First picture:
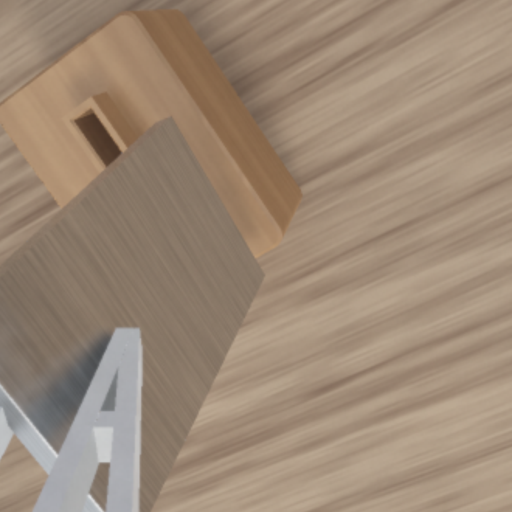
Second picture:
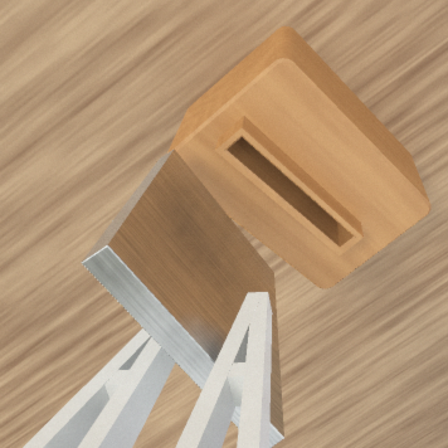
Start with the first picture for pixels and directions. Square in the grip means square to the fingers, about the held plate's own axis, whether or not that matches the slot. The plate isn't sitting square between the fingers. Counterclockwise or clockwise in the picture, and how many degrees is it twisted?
Counterclockwise, 27°
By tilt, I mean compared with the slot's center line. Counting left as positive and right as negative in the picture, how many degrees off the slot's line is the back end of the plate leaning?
6°
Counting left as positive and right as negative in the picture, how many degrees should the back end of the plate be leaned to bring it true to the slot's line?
-6°
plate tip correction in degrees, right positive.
-6
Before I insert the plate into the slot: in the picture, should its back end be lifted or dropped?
Lifted
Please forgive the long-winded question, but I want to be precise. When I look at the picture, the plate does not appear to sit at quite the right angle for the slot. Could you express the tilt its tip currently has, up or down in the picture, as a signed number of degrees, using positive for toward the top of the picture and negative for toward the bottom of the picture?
+14°
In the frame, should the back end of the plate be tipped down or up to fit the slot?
up
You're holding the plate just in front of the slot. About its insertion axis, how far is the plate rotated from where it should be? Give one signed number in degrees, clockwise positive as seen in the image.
+9°
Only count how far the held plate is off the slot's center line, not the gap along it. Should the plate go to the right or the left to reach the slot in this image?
The left
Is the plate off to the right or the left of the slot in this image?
The right
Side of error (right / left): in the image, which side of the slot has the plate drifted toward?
Right
